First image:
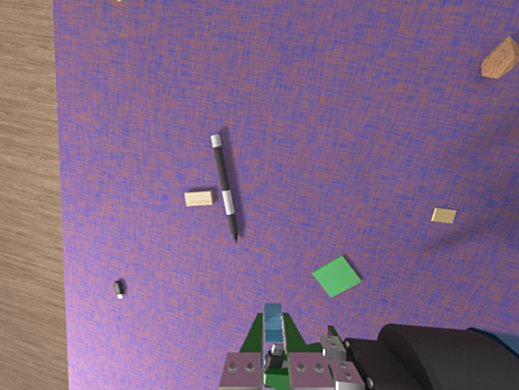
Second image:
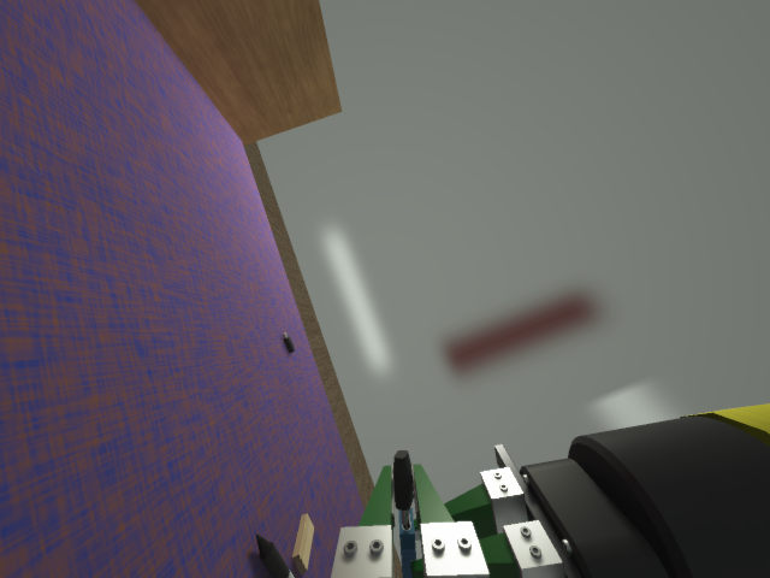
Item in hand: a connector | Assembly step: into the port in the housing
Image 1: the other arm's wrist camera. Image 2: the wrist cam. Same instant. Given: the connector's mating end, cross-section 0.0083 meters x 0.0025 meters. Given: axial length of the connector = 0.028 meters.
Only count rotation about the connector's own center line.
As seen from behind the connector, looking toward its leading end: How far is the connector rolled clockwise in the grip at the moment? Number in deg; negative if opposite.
15
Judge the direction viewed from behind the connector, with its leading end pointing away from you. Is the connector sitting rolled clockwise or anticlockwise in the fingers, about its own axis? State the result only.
clockwise
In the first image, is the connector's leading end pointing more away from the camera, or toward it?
toward
